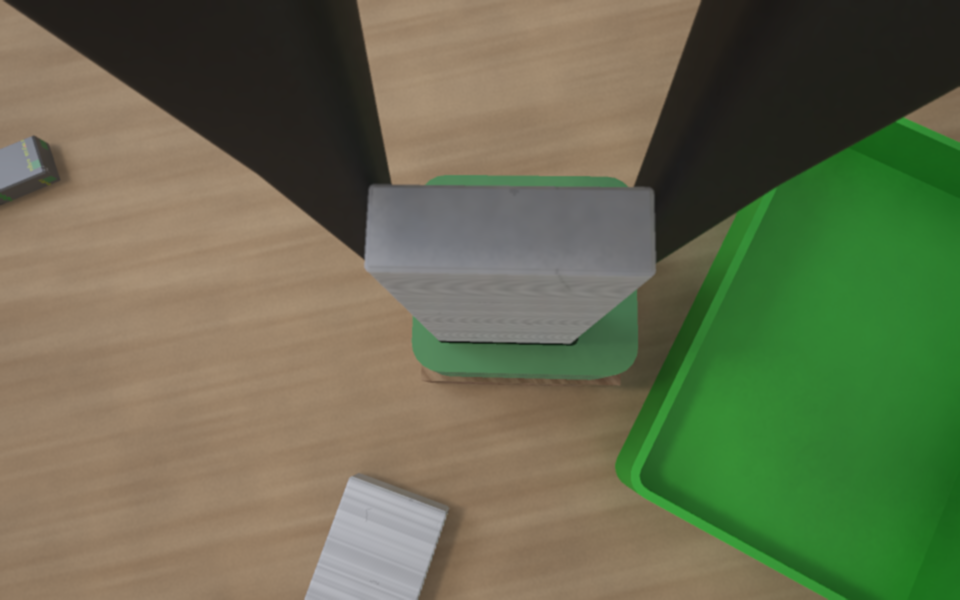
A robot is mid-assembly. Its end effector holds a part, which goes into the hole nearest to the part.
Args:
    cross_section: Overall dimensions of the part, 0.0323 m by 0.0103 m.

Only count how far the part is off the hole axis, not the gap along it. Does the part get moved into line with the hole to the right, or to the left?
right
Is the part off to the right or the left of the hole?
It's off to the left.
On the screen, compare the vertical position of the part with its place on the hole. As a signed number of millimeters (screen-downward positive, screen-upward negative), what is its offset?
+1 mm
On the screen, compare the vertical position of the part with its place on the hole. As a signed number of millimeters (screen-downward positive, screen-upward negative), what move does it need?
-1 mm
